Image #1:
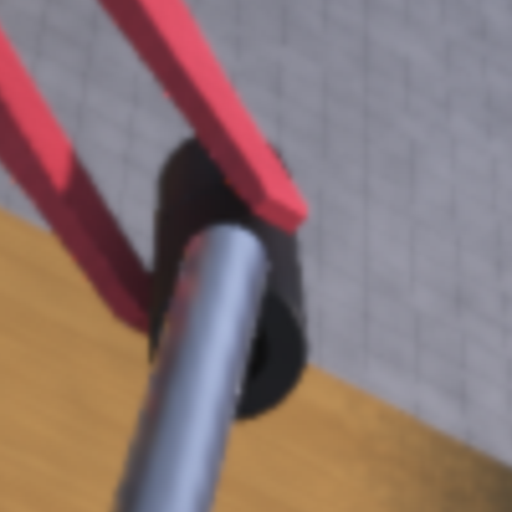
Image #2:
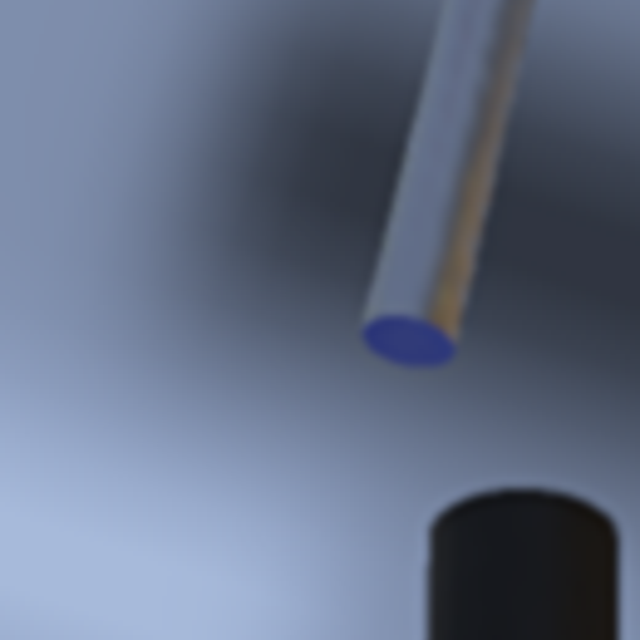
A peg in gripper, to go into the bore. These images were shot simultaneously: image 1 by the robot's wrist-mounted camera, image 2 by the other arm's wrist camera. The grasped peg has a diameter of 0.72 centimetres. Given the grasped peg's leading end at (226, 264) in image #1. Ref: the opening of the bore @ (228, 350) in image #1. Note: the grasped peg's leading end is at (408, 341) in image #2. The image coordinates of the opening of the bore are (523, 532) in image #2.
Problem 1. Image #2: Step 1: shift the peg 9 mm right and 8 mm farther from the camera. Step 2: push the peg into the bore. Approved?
No. Tilt the peg's rear end 10 degrees left, pivoting on its leading end. Then make that move, and guide it straight in.

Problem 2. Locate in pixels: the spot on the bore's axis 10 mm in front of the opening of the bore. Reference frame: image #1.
(229, 391)

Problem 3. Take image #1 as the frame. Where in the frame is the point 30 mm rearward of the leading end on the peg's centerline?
(180, 437)

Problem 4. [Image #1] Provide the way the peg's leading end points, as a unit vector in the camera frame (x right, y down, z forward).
[0.12, -0.43, 0.89]

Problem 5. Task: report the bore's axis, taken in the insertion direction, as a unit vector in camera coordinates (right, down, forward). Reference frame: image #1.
[-0.01, -0.33, 0.95]

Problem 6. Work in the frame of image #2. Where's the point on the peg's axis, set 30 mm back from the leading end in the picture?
(482, 37)

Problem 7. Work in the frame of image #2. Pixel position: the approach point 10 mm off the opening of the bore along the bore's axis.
(524, 420)

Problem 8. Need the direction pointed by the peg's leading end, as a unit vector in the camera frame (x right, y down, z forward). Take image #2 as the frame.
[-0.16, 0.85, -0.50]

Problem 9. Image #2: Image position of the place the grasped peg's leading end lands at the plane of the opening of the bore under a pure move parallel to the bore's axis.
(403, 474)

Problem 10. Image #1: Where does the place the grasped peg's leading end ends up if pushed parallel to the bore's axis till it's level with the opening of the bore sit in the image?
(225, 221)
